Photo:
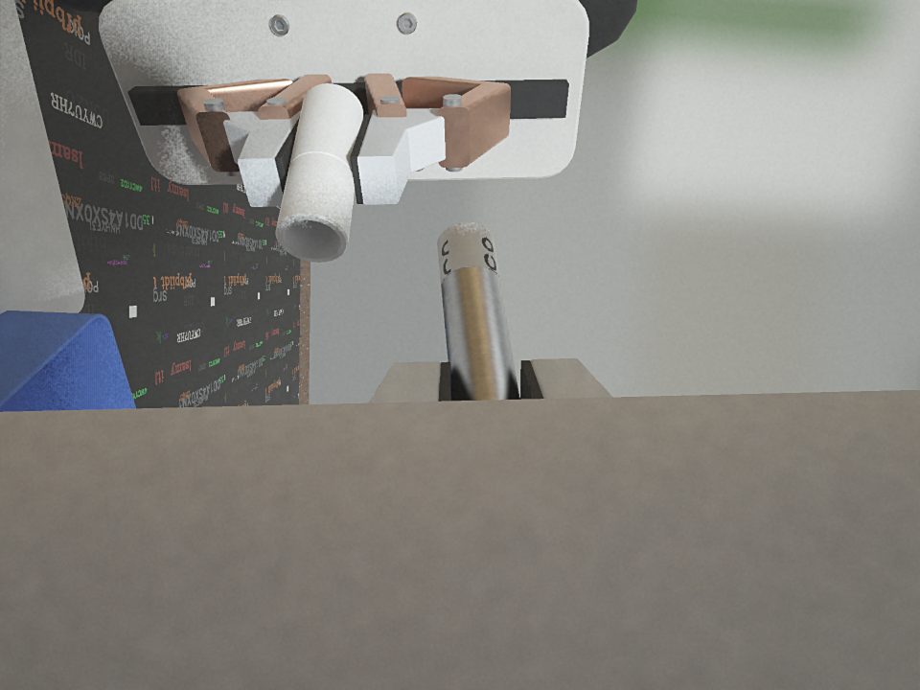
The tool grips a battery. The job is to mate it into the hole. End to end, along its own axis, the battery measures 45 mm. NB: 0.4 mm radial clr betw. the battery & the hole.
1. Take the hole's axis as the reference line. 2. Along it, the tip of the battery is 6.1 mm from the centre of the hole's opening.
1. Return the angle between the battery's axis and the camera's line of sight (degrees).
48

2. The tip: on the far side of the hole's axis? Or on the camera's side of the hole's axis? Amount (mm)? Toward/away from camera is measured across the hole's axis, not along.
10.5 mm to the camera's side

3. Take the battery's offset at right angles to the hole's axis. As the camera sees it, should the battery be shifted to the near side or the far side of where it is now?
the far side

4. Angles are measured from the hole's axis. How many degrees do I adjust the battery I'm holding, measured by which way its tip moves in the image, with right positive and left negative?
4°

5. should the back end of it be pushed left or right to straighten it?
left

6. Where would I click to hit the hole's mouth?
(312, 240)

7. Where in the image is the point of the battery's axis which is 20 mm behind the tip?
(476, 330)

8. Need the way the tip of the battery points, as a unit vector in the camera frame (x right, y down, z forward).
[-0.10, -0.84, 0.53]

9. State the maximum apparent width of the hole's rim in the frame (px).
59

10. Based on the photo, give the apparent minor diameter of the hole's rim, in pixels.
37

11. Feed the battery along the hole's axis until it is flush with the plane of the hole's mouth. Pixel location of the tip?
(464, 217)

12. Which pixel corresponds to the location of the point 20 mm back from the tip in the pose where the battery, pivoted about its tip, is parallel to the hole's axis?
(468, 330)

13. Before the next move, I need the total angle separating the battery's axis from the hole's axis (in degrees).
4
